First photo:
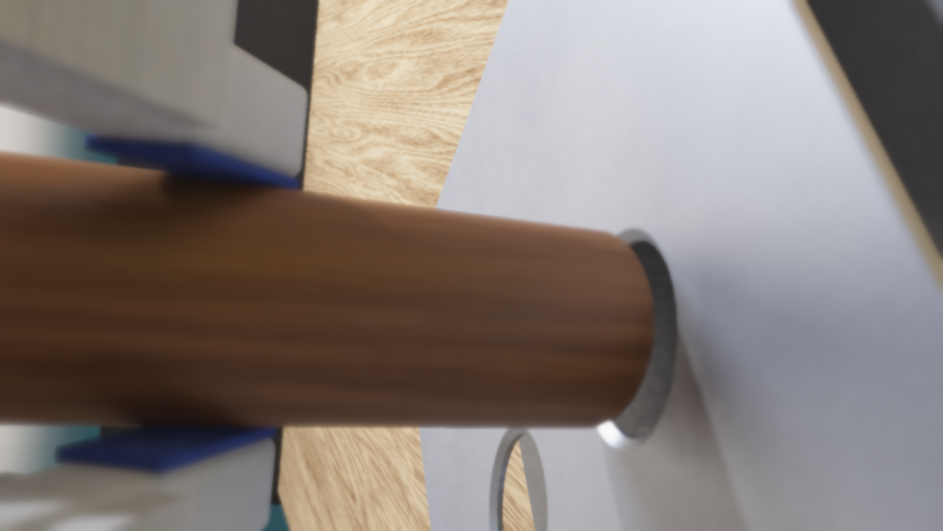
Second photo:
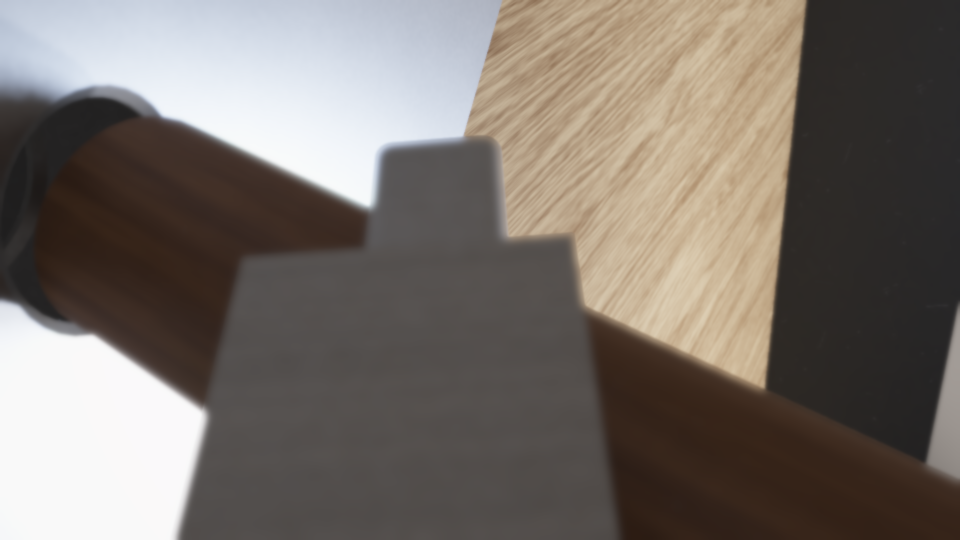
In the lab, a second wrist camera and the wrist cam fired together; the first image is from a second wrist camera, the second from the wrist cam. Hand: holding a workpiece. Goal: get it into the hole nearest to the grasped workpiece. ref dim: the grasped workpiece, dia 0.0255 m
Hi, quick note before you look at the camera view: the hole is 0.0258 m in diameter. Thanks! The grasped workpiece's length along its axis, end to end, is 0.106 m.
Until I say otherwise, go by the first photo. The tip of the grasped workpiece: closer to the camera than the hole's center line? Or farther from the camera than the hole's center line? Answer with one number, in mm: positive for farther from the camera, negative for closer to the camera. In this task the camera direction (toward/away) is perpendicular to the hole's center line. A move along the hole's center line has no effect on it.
+0.2
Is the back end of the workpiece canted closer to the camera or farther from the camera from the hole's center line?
Closer
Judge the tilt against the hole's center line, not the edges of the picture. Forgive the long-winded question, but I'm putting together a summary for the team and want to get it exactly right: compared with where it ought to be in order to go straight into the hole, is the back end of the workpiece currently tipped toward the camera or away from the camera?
Toward
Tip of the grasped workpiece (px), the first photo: x=586, y=328
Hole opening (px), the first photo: x=625, y=338
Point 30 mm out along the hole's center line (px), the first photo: x=399, y=327
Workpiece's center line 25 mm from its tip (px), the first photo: x=418, y=316
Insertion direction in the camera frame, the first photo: [0.96, 0.06, 0.29]
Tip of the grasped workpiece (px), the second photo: x=142, y=226
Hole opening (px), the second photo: x=100, y=212
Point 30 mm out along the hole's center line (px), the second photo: x=326, y=261
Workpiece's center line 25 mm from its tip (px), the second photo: x=289, y=311
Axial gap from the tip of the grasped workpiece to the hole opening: 5.4 mm
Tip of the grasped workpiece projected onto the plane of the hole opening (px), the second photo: x=104, y=218
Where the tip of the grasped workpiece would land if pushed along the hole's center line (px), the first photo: x=625, y=330
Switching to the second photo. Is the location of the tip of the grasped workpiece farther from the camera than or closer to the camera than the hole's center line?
Farther
